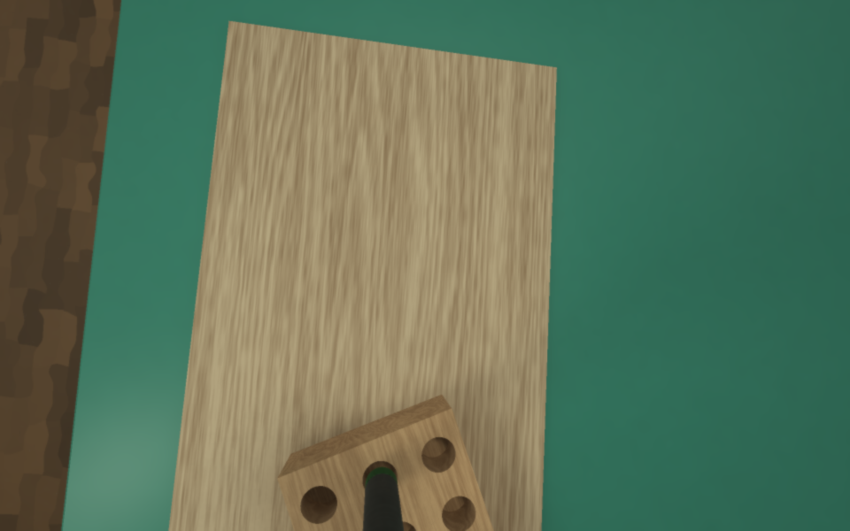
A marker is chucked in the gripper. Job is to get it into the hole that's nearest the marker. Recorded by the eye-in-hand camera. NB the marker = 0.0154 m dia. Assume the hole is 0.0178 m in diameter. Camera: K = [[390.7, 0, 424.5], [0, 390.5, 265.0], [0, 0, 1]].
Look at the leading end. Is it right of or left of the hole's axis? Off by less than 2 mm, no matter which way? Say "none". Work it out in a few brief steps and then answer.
Leading end at [381, 482], hole at [380, 479]
Gap along the axis ≈ 7.5 mm
Pushed straight in, it lands at [381, 476]
Its miss has a component of 1.0 px right
Scale that way ≈ 2.0 px/mm
Offset = 1.0 / 2.0 = 0.5 mm
Answer: none

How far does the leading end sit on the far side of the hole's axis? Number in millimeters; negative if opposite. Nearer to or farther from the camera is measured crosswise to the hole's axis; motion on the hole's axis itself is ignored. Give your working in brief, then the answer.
Leading end at [381, 482], hole at [380, 479]
Gap along the axis ≈ 7.5 mm
Pushed straight in, it lands at [381, 476]
Its miss has a component of 3.0 px toward the camera
Scale that way ≈ 2.06 px/mm
Offset = 3.0 / 2.06 = 1.5 mm
Answer: -1.5

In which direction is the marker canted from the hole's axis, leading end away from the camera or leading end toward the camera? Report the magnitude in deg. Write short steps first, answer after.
Leading end at [381, 482]
30 mm back along its center line: [382, 513]
If it were straight, that would be at [382, 516]
The difference has a component of 3.0 px toward the camera
At about 2.55 px/mm, that's 3.0 / 2.55 = 1.2 mm
Its back end leans asin(1.2 / 30) = 2° that way, so its leading end points away from the camera
Answer: 2 degrees away
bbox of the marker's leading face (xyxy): [367, 468, 395, 497]
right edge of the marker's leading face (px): [395, 481]
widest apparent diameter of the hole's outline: 37 px
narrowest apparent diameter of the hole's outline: 34 px
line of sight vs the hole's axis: 24 degrees
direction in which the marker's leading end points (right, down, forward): [-0.13, 0.13, 0.98]
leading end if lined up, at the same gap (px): [380, 486]
